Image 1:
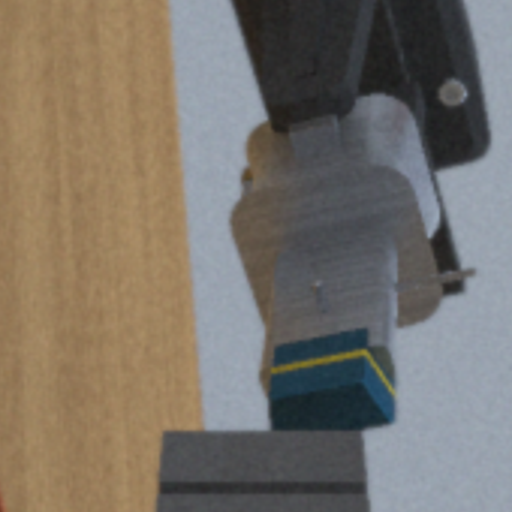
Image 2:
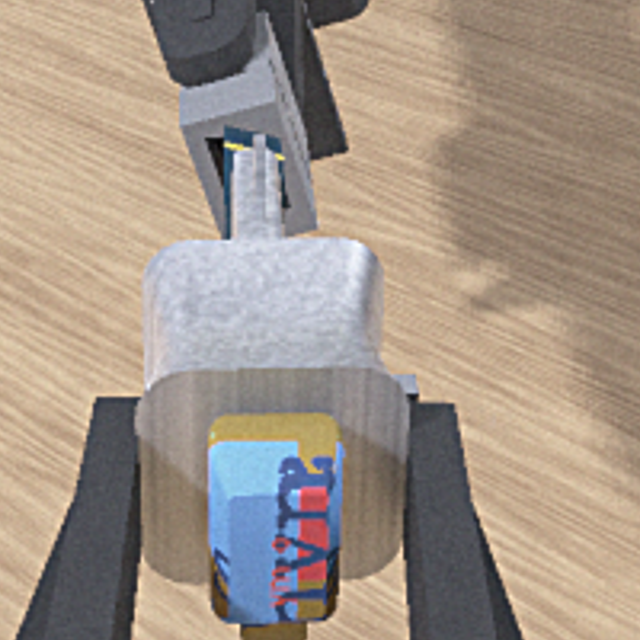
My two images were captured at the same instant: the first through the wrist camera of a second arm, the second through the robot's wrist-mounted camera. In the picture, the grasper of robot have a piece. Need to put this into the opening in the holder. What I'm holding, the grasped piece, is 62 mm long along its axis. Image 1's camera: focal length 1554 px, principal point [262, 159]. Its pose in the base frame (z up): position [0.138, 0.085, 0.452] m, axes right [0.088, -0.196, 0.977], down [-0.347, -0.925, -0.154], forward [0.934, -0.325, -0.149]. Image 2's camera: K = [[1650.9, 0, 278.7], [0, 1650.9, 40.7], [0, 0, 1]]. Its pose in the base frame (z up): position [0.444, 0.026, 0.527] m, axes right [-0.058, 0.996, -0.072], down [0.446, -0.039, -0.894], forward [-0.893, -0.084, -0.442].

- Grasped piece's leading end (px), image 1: [323, 413]
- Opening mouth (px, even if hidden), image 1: [262, 479]
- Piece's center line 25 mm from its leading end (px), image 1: [334, 289]
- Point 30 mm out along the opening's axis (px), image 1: [262, 320]
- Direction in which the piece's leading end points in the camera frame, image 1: [-0.08, 0.45, -0.89]
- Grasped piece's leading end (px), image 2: [252, 176]
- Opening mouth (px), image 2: [250, 179]
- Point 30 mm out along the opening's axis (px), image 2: [263, 341]
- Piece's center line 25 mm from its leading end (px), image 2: [260, 299]
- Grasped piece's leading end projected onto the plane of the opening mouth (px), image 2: [248, 133]
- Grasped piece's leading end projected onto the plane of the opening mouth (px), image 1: [326, 466]
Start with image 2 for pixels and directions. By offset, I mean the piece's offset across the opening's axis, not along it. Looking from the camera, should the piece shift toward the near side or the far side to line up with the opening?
Far side
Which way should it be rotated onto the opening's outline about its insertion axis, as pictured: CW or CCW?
CCW
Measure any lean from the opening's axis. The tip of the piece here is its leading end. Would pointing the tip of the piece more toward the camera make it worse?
No
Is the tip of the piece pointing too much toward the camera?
No
